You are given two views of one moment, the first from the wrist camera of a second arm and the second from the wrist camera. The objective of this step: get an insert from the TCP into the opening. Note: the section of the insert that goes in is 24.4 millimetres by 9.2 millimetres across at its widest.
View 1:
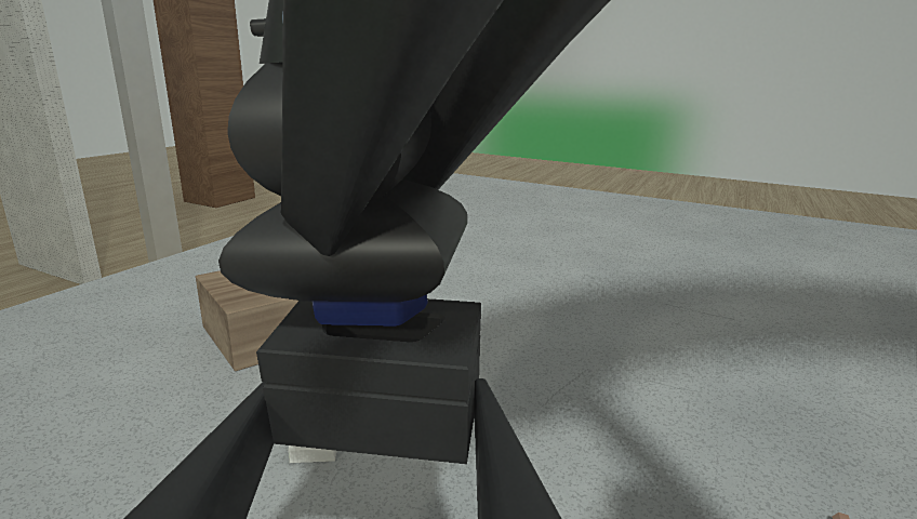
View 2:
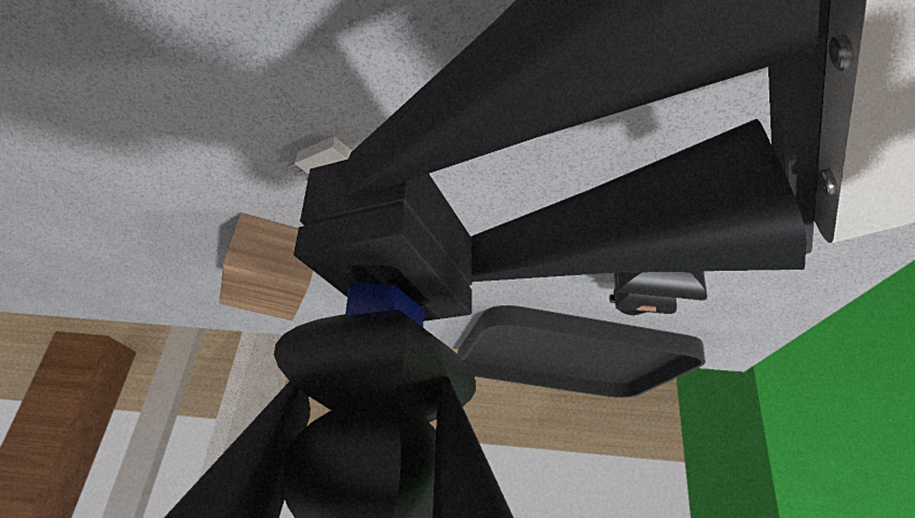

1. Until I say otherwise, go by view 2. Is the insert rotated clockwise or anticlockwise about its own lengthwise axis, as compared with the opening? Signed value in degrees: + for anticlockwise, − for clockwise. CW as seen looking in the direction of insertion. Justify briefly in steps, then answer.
Across its tip, its midline runs from (375, 301) to (410, 298)
Matched to the opening, that would run from (375, 301) to (409, 297)
So it's rolled about 1° clockwise
Answer: -1

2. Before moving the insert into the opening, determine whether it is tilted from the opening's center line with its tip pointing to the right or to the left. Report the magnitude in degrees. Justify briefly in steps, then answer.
Tip at (392, 299)
30 mm back along its center line: (379, 436)
If it were straight, that would be at (381, 434)
The difference has a component of 1.8 px to the left
At about 4.95 px/mm, that's 1.8 / 4.95 = 0.4 mm
Its tail end leans asin(0.4 / 30) = 1° that way, so its tip points to the right
Answer: 1 deg right

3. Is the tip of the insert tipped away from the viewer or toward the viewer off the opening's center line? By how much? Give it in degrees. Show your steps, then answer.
Tip at (392, 299)
30 mm back along its center line: (379, 436)
If it were straight, that would be at (381, 434)
The difference has a component of 2.7 px away from the viewer
At about 1.0 px/mm, that's 2.7 / 1.0 = 2.7 mm
Its tail end leans asin(2.7 / 30) = 5° that way, so its tip points toward the viewer
Answer: 5 deg toward

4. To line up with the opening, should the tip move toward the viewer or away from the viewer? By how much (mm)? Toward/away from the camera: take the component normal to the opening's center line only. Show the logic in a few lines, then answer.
View 2: tip at (392, 299), opening at (391, 289)
View 1: tip at (365, 314), opening at (377, 323)
Let g be the gap along the axis, d the offset away from view 2's camera, and s the offset to the right in view 2
s ≈ 0.4 mm
In view 2 it looks 2.4 mm out along the axis: 0.9 g + 0.44 d = 2.4
In view 1 it looks -2.4 mm across the axis (right is positive): -0.69 d - 0.72 s = -2.4
Solving: g = 1.2 mm, d = 3.1 mm
Answer: 3.1 mm toward

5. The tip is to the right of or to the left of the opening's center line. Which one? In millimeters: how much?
0.4 mm right

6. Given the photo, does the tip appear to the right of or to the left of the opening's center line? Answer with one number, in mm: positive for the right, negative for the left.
0.4
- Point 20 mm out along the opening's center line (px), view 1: (371, 231)
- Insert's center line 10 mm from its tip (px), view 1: (359, 269)
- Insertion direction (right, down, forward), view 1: [-0.01, 0.91, 0.42]
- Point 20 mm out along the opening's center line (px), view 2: (384, 375)
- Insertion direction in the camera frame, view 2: [0.01, -0.87, 0.49]
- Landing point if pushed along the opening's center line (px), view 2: (393, 294)
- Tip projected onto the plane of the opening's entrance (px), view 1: (365, 320)
